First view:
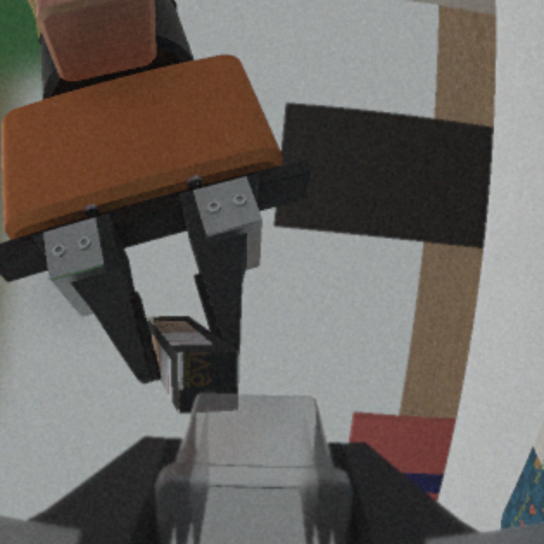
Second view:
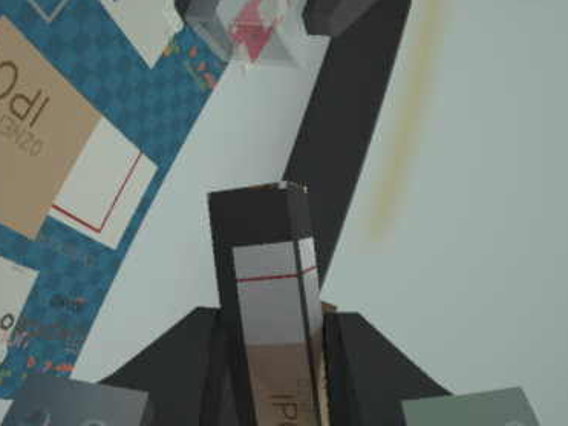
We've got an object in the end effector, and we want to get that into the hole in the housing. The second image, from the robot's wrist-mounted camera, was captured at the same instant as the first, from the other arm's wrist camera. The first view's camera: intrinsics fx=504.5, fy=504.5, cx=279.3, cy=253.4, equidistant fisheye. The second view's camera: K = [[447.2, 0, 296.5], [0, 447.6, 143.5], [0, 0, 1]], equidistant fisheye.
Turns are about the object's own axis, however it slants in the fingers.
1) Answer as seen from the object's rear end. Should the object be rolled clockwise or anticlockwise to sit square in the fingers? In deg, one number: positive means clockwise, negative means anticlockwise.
17
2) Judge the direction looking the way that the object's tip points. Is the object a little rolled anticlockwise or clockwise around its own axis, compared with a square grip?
Anticlockwise
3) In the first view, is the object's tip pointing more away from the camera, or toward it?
Toward
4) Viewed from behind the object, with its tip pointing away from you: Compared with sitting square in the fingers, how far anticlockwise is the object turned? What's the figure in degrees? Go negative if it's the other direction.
17
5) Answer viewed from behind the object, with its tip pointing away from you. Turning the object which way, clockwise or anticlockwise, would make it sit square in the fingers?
Clockwise
